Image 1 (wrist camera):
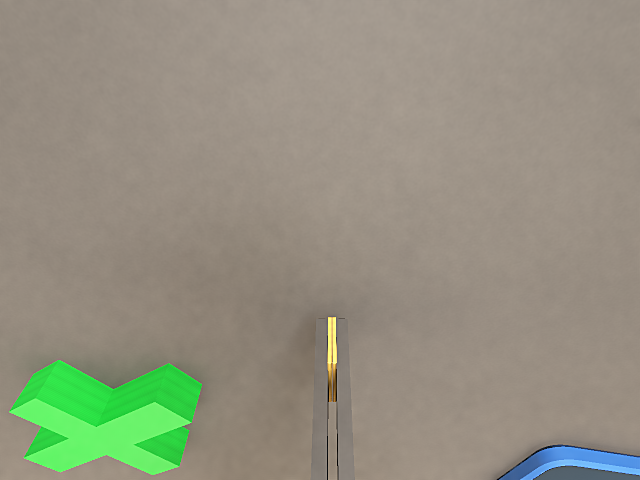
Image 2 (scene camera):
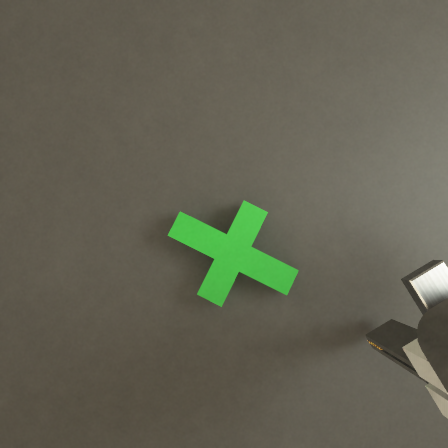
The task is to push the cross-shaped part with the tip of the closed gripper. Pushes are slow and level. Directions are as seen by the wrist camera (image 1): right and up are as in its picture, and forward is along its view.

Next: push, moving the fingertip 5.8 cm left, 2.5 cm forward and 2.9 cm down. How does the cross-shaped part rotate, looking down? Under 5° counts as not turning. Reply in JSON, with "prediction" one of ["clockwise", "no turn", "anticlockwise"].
{"prediction": "no turn"}

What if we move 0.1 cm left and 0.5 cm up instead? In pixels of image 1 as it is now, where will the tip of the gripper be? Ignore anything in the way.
[327, 319]
